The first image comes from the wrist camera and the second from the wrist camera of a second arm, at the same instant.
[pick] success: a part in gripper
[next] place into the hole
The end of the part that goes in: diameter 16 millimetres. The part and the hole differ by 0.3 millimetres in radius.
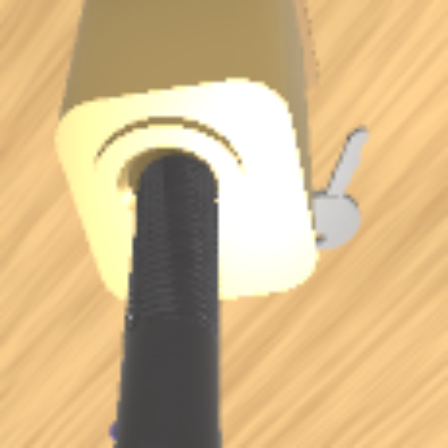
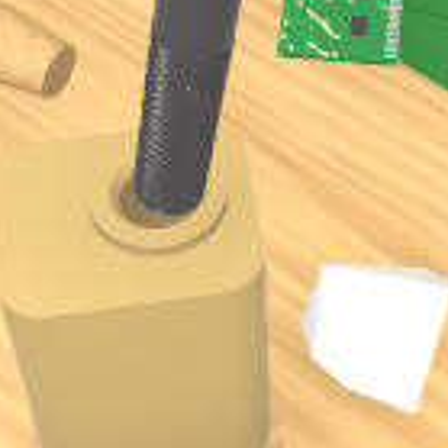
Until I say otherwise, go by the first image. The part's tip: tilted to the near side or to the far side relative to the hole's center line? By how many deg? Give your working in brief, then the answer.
Tip at [177, 187]
50 mm back along its center line: [171, 345]
If it were straight, that would be at [162, 380]
The difference has a component of 32.4 px to the near side
At about 4.04 px/mm, that's 32.4 / 4.04 = 8.0 mm
Its rear end leans asin(8.0 / 50) = 9° that way, so its tip points to the far side
Answer: 9 deg to the far side

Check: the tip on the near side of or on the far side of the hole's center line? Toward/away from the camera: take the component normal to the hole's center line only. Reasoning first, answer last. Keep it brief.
The first image: tip at [177, 187], hole at [168, 186]
The second image: tip at [168, 187], hole at [156, 190]
Let g be the gap along the axis, d the offset away from the first image's camera, and s the offset to the right in the first image
s ≈ 1.9 mm
In the first image it looks 0.0 mm out along the axis: 0.64 g + 0.77 d = 0.0
In the second image it looks 2.7 mm across the axis (right is positive): -0.97 d - 0.25 s = 2.7
Solving: g = 3.9 mm, d = -3.3 mm
Answer: Near side
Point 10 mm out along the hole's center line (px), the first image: [165, 219]
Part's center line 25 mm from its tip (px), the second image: [180, 116]
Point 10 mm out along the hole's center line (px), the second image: [153, 162]
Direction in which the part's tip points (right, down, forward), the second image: [-0.13, 0.56, 0.82]
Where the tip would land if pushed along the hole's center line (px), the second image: [170, 198]
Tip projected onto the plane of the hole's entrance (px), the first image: [178, 174]
